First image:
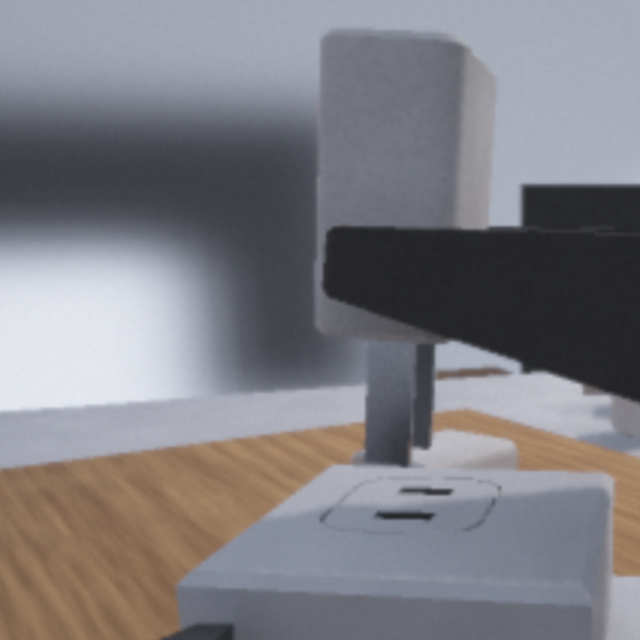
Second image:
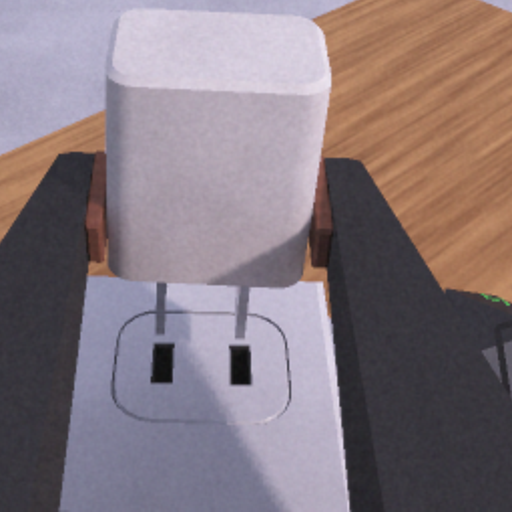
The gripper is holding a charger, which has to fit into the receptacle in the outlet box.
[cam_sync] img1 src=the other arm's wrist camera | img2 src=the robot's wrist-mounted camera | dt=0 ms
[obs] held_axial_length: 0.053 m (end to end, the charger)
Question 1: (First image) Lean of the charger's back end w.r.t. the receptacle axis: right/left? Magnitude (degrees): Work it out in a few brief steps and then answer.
Tip at [399, 455]
50 mm back along its center line: [415, 81]
If it were straight, that would be at [383, 79]
The difference has a component of 31.1 px right
At about 7.74 px/mm, that's 31.1 / 7.74 = 4.0 mm
Its back end leans asin(4.0 / 50) = 5° that way, so its tip points left
Answer: 5° right
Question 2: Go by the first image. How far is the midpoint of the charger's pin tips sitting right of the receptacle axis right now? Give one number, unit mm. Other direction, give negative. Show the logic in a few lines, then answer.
Tip at [399, 455], receptacle at [415, 502]
Gap along the axis ≈ 7.0 mm
Pushed straight in, it lands at [401, 503]
Its miss has a component of 14.0 px left
Scale that way ≈ 6.9 px/mm
Offset = 14.0 / 6.9 = 2.0 mm
Answer: -2.0
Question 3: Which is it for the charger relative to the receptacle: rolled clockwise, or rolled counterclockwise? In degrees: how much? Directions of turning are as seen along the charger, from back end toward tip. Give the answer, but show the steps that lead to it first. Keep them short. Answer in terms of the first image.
Across its tip, its midline runs from [378, 453] to [420, 458]
Matched to the receptacle, that would run from [378, 453] to [420, 458]
So it's rolled about 0°
Answer: 0°
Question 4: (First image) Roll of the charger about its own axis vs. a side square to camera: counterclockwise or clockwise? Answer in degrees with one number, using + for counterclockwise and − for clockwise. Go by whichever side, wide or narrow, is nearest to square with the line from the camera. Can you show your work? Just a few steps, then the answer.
Across its tip, its midline runs from [378, 453] to [420, 458]
Square to the camera, that would run from [377, 454] to [421, 456]
So it's rolled about 14° clockwise
Answer: -14
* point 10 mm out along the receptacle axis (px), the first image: [412, 435]
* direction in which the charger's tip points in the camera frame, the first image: [-0.07, 0.96, 0.26]
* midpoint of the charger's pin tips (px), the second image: [200, 322]
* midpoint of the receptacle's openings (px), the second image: [201, 363]
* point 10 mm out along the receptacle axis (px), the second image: [202, 318]
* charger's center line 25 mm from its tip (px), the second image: [207, 206]
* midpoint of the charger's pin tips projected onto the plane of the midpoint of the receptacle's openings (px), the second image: [199, 354]
